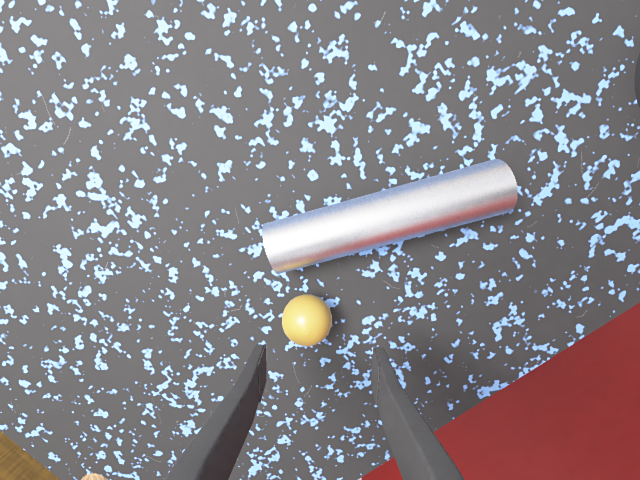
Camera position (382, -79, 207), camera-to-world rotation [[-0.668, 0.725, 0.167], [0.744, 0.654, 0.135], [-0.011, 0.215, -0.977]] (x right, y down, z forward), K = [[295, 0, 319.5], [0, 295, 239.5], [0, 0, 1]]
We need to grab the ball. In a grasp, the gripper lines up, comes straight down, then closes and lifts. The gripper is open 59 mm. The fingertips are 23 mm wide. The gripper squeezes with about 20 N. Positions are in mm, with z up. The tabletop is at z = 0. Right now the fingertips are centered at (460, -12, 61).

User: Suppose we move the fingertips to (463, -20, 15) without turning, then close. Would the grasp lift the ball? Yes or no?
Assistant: Yes

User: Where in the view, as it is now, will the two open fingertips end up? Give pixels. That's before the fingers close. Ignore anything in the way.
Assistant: (267, 318) and (350, 320)

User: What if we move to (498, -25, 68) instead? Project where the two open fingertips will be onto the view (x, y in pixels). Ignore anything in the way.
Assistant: (201, 401) and (308, 404)

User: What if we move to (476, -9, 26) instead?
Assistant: (264, 347) and (351, 349)

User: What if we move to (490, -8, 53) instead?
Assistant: (243, 389) and (340, 391)
